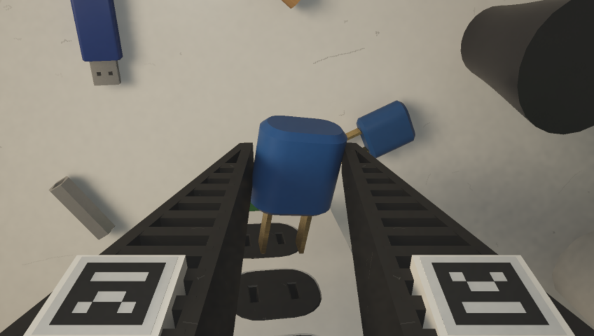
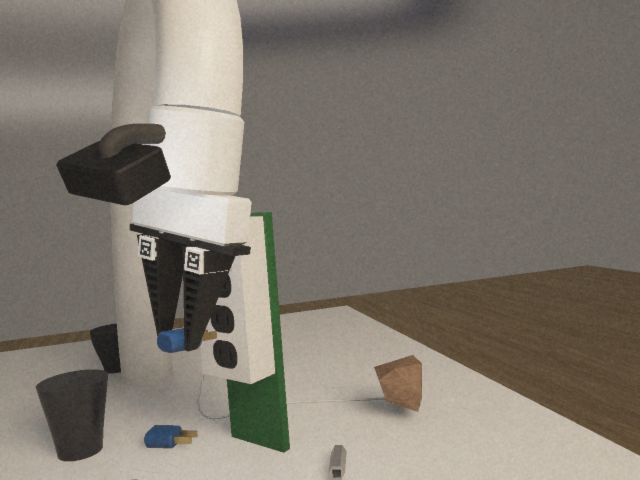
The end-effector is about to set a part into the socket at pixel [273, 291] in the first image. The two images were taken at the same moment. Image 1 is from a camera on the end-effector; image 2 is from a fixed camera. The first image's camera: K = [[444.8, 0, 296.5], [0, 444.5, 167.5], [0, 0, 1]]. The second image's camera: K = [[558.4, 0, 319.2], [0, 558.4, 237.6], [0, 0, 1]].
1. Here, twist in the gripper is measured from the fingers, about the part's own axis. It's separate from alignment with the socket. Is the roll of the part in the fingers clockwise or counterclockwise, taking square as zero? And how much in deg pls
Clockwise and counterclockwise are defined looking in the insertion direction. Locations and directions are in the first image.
counterclockwise, 12°
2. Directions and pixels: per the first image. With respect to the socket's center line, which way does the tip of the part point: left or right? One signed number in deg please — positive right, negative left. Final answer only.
-7
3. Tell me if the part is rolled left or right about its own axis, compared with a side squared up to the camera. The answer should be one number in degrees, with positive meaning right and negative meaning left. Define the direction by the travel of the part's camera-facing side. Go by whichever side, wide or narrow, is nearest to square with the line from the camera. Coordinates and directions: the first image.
+17
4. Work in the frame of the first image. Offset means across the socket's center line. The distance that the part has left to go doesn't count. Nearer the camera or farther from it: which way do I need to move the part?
Nearer the camera.
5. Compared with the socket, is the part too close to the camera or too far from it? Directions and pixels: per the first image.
Too far
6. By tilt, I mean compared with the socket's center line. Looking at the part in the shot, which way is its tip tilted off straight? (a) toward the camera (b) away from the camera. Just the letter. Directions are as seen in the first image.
b
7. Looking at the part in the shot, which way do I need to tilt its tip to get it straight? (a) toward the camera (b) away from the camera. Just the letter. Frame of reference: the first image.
a
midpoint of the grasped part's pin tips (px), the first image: (280, 248)
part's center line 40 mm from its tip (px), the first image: (302, 138)
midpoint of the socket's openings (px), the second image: (221, 319)
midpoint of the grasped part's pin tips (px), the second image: (212, 333)
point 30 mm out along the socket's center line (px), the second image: (193, 327)
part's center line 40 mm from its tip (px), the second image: (169, 341)
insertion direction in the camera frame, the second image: [0.60, -0.11, 0.79]
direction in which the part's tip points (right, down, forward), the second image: [0.70, -0.03, 0.72]
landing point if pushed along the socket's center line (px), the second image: (220, 331)
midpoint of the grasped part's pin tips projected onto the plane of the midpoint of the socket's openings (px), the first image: (279, 270)
